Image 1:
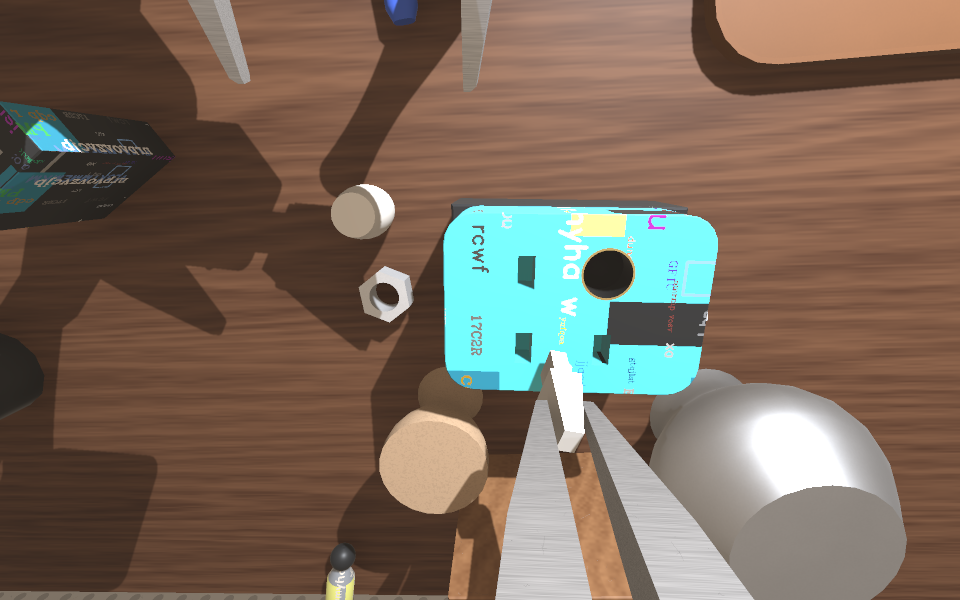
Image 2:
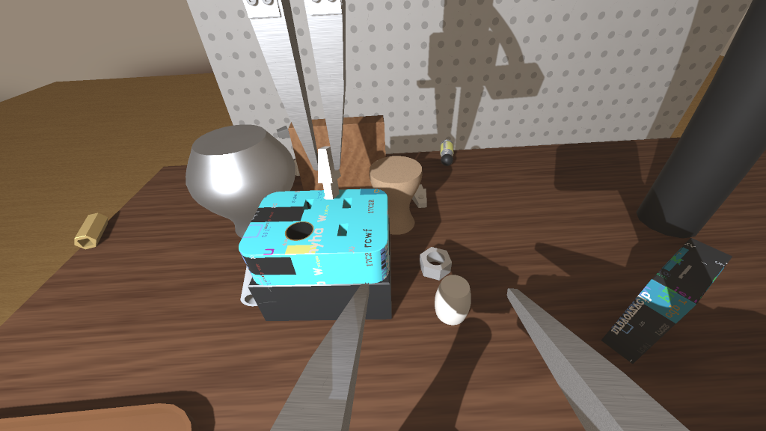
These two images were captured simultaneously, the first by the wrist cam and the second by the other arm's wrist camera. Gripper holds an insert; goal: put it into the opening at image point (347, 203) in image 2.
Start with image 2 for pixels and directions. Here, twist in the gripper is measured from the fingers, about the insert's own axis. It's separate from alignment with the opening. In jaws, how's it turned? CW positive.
+13°
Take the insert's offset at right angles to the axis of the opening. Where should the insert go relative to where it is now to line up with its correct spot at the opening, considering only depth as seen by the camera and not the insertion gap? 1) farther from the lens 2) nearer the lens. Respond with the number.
2
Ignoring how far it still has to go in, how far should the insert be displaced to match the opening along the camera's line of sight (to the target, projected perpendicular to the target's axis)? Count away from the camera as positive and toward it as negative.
-7.0 mm
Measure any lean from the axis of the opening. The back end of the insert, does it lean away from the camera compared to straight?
Yes
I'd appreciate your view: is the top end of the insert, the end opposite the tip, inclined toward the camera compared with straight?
No
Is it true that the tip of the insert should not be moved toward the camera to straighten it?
Yes
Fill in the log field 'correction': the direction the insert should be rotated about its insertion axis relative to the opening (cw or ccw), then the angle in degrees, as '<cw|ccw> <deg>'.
ccw 13
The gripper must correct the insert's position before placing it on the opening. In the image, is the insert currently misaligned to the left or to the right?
To the left
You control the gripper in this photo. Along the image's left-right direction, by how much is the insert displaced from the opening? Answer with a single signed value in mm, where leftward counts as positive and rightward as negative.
+10.4 mm
